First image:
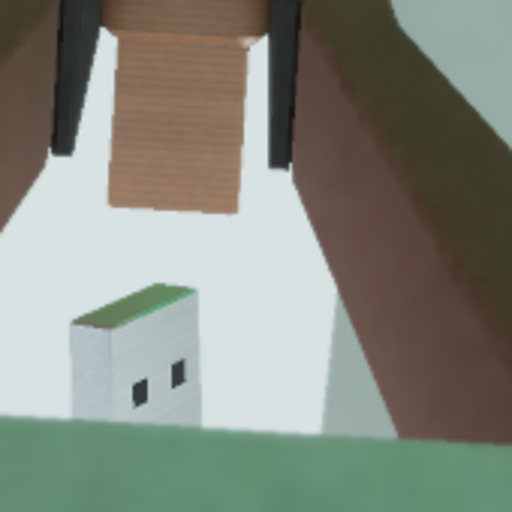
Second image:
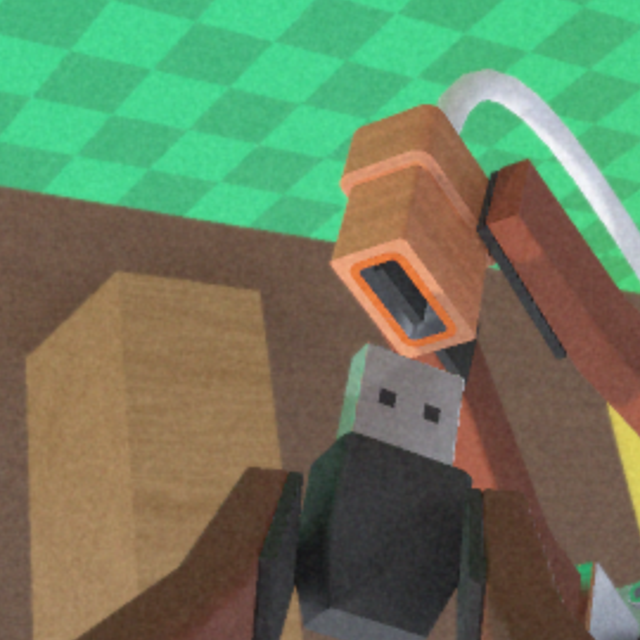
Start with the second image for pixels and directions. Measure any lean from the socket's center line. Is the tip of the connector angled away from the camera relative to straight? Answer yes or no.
no
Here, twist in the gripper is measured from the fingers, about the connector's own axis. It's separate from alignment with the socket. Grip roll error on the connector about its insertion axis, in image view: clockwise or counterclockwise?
clockwise
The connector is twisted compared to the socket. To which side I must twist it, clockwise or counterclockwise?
Clockwise
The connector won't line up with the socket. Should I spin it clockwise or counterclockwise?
Spin it 33° clockwise.
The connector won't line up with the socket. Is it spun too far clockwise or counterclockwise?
It's spun 33° too far counterclockwise.
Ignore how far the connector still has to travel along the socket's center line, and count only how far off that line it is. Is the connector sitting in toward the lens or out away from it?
in
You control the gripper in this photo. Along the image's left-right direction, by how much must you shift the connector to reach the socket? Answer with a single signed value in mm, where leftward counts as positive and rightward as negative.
+2.0 mm
